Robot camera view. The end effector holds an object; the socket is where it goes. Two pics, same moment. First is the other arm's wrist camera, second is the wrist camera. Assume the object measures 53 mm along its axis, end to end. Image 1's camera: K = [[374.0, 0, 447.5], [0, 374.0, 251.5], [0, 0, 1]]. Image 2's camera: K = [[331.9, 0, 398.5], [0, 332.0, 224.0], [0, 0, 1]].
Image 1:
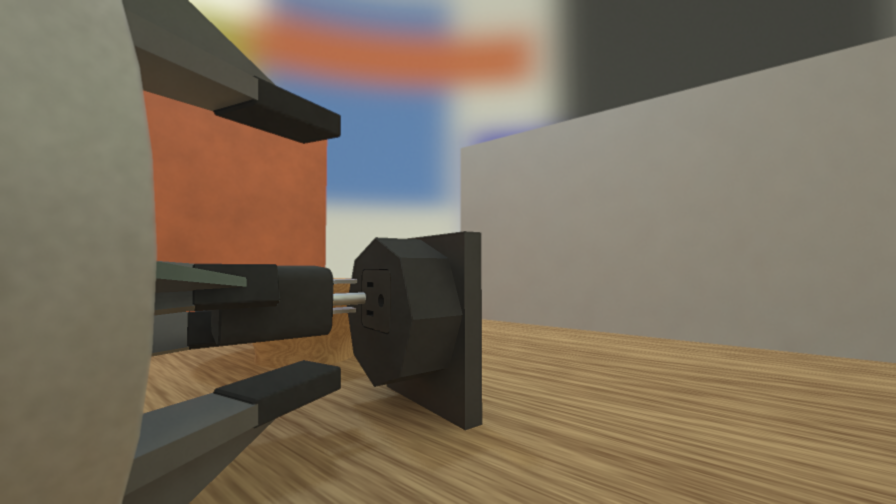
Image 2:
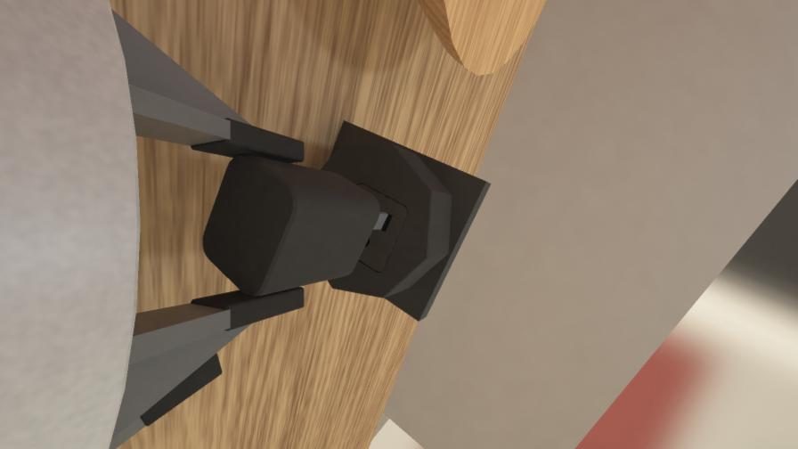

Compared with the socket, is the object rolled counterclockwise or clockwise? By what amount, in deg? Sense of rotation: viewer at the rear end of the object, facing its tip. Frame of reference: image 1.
clockwise, 3°
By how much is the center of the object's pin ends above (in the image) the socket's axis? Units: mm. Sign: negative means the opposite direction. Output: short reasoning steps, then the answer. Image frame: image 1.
Tip at (359, 296), socket at (375, 299)
Gap along the axis ≈ 6.6 mm
Pushed straight in, it lands at (373, 295)
Its miss has a component of 4.1 px toward the top of the picture
Scale that way ≈ 2.28 px/mm
Offset = 4.1 / 2.28 = 1.8 mm
Answer: 1.8
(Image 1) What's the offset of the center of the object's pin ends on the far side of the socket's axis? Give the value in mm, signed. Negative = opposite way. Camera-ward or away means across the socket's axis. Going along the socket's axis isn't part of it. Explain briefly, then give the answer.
Image 1: tip at (359, 296), socket at (375, 299)
Image 2: tip at (365, 224), socket at (369, 227)
Let g be the gap along the axis, d the offset away from image 1's camera, and s the offset downward in image 1
s ≈ -1.8 mm
In image 1 it looks 6.7 mm out along the axis: 0.91 g + 0.43 d = 6.7
In image 2 it looks -1.1 mm across the axis (down is positive): -0.93 d - 0.38 s = -1.1
Solving: g = 6.5 mm, d = 1.9 mm
Answer: 1.9
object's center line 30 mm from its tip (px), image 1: (285, 300)
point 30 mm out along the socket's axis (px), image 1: (304, 303)
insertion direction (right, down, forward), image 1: [0.81, 0.02, 0.59]
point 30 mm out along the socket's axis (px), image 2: (319, 227)
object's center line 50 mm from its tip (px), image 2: (254, 224)
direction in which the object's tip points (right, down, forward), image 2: [0.46, 0.00, 0.89]
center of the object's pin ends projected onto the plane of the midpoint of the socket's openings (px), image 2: (374, 224)
